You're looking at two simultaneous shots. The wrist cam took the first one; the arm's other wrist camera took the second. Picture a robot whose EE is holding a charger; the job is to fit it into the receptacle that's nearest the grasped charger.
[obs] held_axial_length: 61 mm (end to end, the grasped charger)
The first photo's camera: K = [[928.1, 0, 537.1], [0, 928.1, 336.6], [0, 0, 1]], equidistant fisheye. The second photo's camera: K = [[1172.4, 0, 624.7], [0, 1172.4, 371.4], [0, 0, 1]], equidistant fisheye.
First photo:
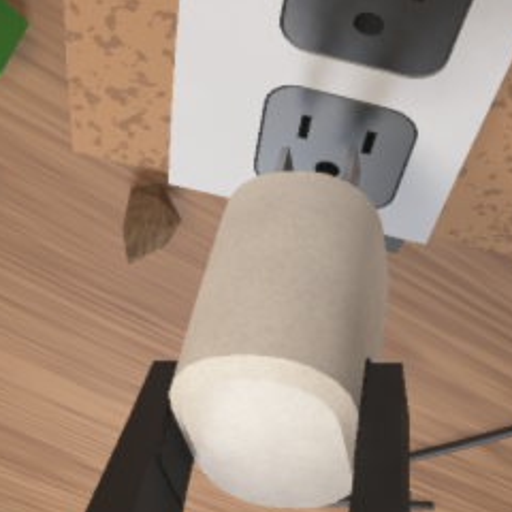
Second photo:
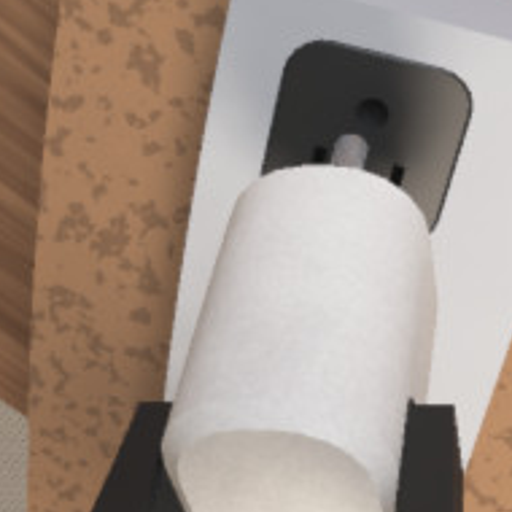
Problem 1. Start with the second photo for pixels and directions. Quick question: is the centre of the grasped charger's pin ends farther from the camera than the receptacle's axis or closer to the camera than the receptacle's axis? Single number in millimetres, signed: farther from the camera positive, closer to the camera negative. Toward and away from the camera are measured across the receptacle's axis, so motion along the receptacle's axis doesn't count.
1.0
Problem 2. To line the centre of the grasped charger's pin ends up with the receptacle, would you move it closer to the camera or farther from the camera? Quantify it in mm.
1.0 mm closer
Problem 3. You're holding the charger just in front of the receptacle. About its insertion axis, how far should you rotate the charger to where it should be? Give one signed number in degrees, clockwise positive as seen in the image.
+19°
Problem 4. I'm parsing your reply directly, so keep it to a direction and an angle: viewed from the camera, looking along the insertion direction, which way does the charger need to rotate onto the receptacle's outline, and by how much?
clockwise 19°
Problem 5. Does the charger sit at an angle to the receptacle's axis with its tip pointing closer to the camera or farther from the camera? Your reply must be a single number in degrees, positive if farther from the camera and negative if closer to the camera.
-12
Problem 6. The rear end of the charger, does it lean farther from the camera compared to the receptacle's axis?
yes
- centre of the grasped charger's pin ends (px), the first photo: (324, 179)
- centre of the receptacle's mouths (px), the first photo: (332, 151)
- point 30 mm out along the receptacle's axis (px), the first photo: (302, 279)
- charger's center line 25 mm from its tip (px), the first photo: (304, 272)
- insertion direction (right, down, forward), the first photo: [0.05, -0.86, 0.50]
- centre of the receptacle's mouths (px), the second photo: (363, 146)
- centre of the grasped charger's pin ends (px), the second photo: (356, 176)
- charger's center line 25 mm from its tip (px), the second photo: (330, 293)
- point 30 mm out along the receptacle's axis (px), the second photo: (342, 245)
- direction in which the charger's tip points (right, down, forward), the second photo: [-0.02, -0.75, 0.66]
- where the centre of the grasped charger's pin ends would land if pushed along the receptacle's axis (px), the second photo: (362, 152)
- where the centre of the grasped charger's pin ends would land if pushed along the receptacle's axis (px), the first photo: (332, 148)
